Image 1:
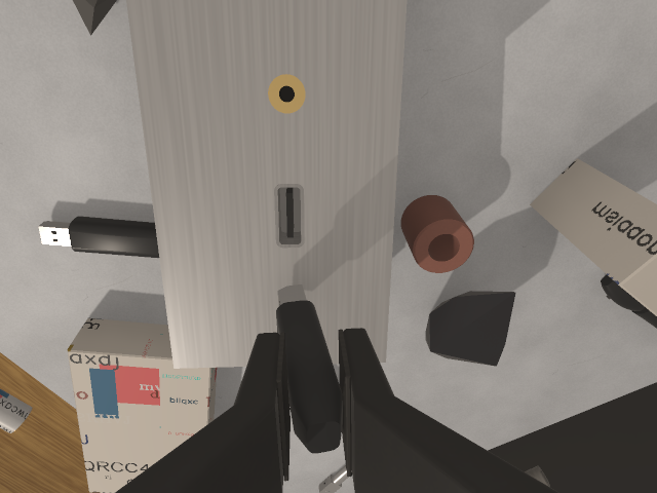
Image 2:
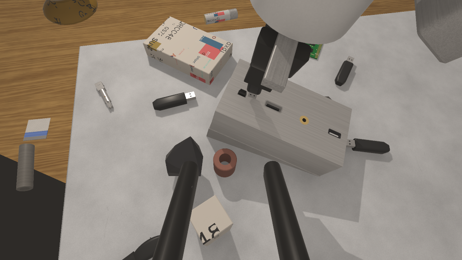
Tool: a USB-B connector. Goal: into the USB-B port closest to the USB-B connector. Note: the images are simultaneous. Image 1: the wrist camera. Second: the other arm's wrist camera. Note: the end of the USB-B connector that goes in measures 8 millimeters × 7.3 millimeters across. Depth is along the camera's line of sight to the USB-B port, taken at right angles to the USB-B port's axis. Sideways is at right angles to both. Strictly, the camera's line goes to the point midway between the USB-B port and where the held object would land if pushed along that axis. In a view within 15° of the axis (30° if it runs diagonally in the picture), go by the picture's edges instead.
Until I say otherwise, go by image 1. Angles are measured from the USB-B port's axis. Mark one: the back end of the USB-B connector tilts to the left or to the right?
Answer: right
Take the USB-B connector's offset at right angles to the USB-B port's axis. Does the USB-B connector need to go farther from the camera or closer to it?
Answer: Farther from the camera, by 9.8 mm.
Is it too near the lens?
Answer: Yes
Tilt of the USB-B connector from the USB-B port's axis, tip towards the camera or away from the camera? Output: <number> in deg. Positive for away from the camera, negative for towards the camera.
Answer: -6.7
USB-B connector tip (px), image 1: (290, 296)
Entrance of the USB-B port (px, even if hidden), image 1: (292, 319)
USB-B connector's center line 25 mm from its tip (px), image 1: (303, 351)
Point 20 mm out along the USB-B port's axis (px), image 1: (290, 355)
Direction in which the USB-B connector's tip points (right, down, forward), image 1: [-0.20, -0.44, 0.87]
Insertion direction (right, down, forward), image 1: [-0.06, -0.33, 0.94]
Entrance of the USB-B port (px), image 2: (242, 92)
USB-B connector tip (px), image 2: (252, 94)
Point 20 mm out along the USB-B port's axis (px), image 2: (248, 81)
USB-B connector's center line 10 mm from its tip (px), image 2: (254, 89)
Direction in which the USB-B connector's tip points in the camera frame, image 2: [-0.03, 0.31, 0.95]
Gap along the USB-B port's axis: 3.9 mm
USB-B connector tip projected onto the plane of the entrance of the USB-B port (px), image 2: (251, 96)
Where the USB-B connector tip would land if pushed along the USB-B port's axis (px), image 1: (290, 290)
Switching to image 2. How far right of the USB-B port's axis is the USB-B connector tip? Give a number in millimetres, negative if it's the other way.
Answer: 9.8
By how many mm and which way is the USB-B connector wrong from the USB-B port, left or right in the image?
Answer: 9.8 mm right
